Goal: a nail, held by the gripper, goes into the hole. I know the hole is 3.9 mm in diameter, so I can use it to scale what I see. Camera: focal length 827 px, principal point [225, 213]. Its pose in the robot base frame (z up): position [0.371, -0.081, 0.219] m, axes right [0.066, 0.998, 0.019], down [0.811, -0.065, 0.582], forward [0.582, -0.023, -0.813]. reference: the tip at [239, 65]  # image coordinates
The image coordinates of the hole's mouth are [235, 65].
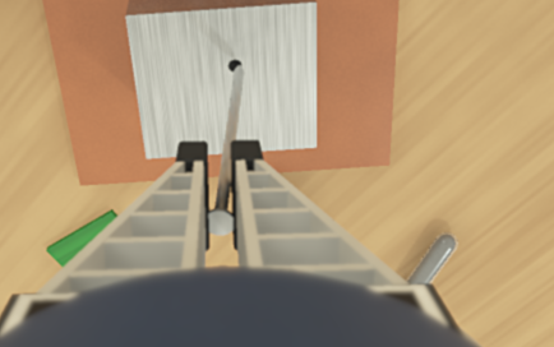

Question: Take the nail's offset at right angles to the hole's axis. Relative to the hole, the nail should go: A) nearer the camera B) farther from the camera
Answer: B
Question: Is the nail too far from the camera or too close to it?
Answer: Too close to the camera, by 0.8 mm.
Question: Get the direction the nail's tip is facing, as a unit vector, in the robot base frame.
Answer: [0.01, 0.09, -1.00]
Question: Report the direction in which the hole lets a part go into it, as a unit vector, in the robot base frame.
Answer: [0.00, 0.00, -1.00]
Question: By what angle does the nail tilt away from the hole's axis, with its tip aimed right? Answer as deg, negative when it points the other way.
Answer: 5
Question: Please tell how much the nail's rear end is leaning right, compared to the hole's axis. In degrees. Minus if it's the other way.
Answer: -5
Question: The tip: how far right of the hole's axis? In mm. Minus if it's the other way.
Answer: 1.4
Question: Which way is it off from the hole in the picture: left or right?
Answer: Right
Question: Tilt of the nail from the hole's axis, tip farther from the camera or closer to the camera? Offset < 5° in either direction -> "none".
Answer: none
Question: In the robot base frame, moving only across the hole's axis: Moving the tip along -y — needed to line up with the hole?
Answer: yes
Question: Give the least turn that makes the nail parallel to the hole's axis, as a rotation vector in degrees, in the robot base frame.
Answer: [-5, 0, 0]
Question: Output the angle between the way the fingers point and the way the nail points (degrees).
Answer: 17
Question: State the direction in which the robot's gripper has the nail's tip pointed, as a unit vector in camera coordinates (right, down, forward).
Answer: [0.07, -0.58, 0.81]
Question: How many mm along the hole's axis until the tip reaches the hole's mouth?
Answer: 1.7 mm
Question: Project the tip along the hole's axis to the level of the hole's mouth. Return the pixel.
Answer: [239, 62]
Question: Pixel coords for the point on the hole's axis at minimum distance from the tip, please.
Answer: [235, 68]
